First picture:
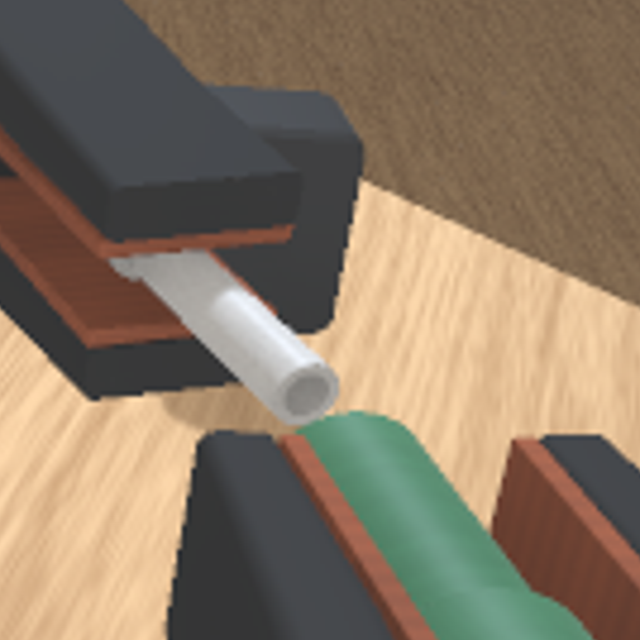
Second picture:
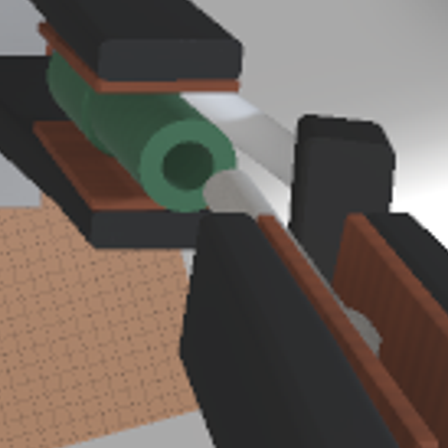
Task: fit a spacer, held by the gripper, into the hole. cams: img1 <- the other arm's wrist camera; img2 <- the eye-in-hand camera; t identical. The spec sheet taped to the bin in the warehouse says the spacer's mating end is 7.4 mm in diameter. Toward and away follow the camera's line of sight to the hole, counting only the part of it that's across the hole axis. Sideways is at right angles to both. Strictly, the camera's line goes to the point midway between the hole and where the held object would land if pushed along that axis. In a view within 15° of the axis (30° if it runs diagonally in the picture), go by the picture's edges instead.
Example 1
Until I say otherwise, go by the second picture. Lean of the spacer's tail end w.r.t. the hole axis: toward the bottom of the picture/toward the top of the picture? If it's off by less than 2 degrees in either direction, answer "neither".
down
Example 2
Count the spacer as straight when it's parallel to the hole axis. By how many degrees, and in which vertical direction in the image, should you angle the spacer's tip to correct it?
8° down
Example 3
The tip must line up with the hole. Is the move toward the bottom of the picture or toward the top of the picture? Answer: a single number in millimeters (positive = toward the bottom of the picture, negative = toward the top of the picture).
1.6
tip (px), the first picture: (306, 395)
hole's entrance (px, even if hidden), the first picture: (343, 479)
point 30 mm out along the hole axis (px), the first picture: (230, 310)
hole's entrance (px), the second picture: (188, 166)
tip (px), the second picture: (228, 190)
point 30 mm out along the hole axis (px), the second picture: (277, 252)
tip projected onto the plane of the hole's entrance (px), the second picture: (195, 158)
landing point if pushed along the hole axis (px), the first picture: (358, 470)
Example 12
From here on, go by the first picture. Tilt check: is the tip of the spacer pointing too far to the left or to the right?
right
